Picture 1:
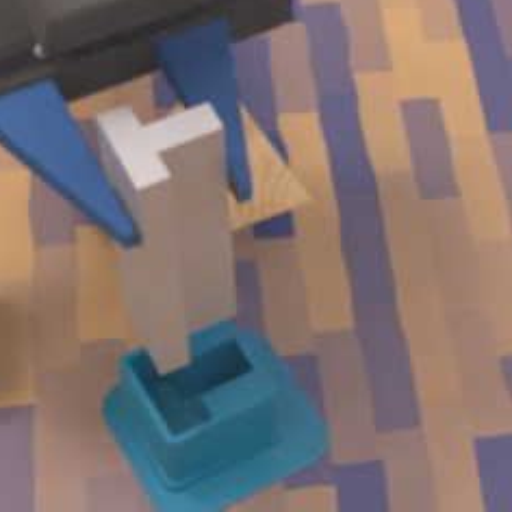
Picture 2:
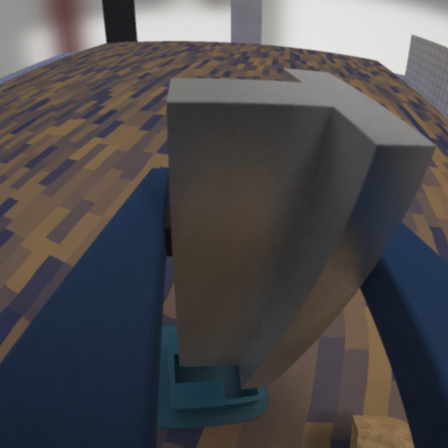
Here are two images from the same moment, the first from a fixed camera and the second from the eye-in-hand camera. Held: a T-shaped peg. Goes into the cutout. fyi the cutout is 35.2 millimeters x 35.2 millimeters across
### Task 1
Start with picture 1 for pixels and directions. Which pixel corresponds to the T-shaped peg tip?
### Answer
(186, 320)

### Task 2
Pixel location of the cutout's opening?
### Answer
(197, 375)

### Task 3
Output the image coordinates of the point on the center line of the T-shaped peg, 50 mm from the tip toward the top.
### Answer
(176, 225)

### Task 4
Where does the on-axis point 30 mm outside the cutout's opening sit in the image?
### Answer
(194, 320)

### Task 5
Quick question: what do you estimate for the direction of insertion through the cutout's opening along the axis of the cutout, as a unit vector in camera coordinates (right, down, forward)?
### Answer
[-0.09, 0.73, 0.67]

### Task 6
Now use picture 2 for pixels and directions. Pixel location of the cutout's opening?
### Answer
(213, 365)

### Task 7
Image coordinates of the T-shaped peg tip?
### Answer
(222, 352)

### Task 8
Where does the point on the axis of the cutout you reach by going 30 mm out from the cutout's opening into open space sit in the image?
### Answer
(217, 345)

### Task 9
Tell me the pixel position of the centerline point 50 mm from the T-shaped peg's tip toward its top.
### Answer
(244, 280)

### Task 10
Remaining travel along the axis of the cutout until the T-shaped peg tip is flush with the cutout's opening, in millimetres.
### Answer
28.4 mm

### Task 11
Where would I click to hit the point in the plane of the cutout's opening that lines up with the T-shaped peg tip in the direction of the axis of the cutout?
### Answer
(218, 370)

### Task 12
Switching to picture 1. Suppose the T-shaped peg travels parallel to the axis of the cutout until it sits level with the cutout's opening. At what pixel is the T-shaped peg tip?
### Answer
(189, 372)

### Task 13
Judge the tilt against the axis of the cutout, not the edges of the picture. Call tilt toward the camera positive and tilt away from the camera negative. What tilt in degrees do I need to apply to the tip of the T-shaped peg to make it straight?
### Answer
+2°

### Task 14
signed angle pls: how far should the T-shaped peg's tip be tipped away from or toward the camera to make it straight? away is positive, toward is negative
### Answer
-2°

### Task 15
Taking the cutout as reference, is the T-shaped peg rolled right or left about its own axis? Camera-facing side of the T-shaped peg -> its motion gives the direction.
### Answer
left

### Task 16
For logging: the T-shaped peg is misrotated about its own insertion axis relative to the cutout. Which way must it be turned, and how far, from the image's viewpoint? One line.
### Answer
counterclockwise 3 degrees

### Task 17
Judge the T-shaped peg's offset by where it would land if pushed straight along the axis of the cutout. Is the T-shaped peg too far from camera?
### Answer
Yes

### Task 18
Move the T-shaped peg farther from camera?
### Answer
No

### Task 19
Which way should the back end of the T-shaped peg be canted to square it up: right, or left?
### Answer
It should be canted right.

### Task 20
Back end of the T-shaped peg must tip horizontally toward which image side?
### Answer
Right
